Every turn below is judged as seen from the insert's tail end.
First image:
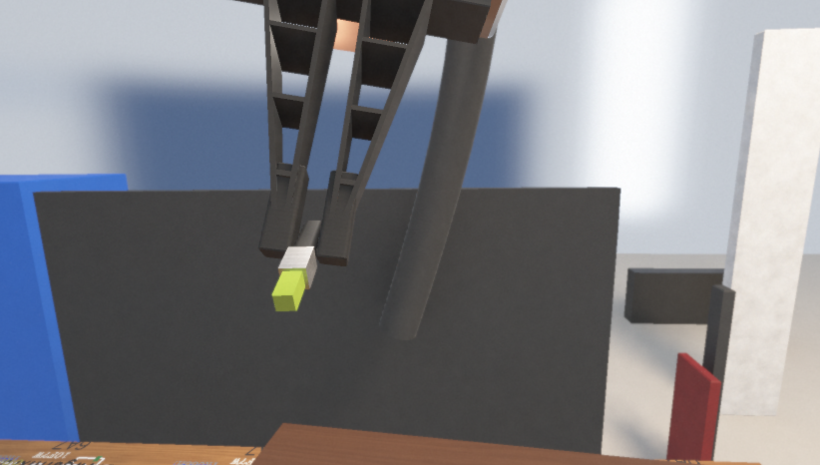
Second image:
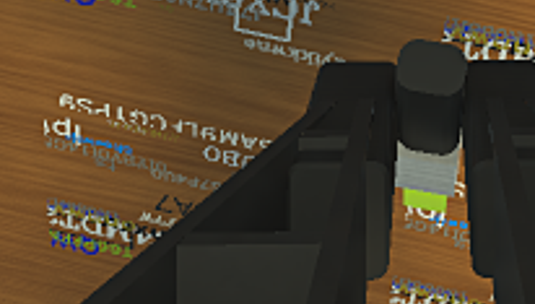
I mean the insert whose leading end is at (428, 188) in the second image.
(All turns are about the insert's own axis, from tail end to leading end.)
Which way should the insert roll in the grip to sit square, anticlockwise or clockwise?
Anticlockwise
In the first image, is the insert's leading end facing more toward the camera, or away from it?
Toward
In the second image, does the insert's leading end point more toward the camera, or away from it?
Away
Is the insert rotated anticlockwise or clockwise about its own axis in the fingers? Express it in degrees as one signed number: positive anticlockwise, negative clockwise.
-10
